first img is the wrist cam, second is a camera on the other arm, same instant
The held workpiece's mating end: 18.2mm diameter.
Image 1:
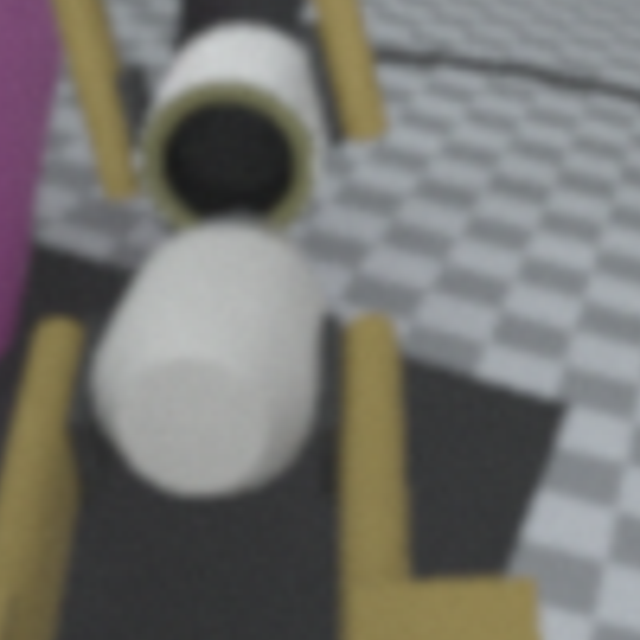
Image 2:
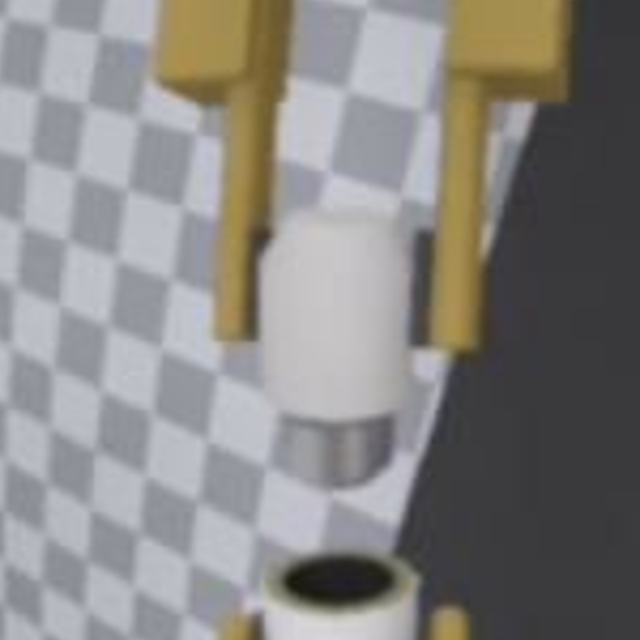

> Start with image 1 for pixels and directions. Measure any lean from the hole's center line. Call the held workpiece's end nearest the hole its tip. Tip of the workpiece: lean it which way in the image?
Left
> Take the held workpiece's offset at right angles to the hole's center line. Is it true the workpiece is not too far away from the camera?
No
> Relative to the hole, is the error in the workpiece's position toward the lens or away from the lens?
Away from the lens
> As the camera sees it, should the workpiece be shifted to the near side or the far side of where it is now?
the near side
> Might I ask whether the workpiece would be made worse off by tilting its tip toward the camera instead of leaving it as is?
No
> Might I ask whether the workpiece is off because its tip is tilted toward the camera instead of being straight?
No
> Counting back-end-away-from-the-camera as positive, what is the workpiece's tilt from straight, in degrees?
-4 degrees
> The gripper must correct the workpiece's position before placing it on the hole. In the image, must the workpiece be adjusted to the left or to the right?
To the left
